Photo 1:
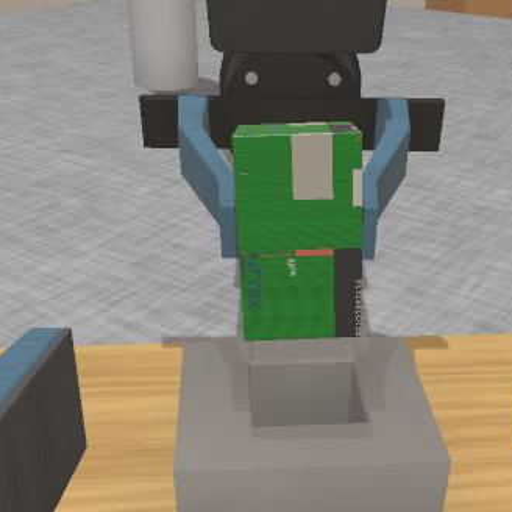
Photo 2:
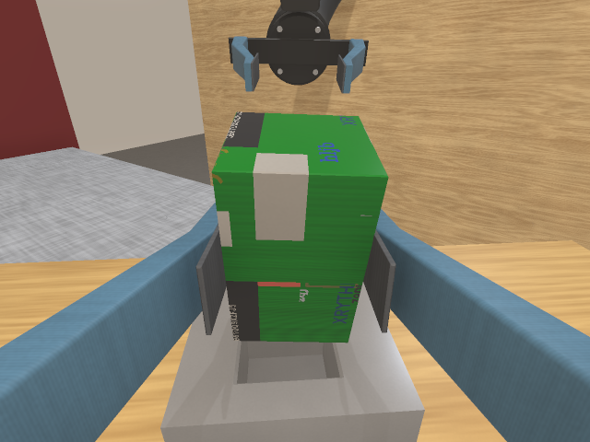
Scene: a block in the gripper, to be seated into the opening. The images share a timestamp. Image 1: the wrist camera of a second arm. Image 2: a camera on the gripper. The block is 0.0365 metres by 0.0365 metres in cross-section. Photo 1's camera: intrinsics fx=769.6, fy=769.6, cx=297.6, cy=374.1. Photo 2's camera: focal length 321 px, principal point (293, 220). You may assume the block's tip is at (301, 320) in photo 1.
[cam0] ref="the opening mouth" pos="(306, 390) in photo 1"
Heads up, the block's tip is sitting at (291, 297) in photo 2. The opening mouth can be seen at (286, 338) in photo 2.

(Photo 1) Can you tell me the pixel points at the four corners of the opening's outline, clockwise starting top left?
(250, 362), (352, 359), (368, 420), (254, 424)

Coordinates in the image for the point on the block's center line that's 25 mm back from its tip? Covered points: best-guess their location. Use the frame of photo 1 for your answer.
(299, 245)

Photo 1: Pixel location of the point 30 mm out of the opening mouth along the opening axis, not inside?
(308, 313)

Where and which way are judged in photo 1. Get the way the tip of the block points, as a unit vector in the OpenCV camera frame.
[0.03, 0.92, 0.38]

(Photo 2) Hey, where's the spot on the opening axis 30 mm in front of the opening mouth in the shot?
(285, 278)

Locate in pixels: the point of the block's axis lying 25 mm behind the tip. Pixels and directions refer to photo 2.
(293, 245)

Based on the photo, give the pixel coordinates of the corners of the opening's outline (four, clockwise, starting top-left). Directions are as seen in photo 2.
(244, 309), (324, 305), (340, 375), (236, 381)

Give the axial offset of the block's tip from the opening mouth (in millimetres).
25.0

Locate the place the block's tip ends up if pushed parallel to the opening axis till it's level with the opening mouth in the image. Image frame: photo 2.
(291, 347)

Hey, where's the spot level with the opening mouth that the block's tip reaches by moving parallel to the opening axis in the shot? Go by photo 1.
(300, 382)

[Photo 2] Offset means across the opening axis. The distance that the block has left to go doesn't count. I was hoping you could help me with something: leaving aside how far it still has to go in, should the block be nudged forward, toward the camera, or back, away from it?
back

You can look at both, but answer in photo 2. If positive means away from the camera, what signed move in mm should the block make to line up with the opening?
+4.5 mm

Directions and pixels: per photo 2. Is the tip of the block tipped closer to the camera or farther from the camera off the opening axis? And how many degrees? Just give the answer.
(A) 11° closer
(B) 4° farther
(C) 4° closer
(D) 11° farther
D

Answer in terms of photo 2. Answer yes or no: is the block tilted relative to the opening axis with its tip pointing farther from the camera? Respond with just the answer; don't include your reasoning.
yes

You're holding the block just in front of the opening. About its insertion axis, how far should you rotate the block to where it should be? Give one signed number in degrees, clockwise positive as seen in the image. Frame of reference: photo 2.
-3°

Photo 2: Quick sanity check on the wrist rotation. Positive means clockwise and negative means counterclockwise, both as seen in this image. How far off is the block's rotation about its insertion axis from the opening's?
3°

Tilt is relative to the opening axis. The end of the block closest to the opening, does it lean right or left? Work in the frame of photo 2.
It leans left.

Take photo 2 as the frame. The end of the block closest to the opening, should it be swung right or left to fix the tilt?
It should be swung right.
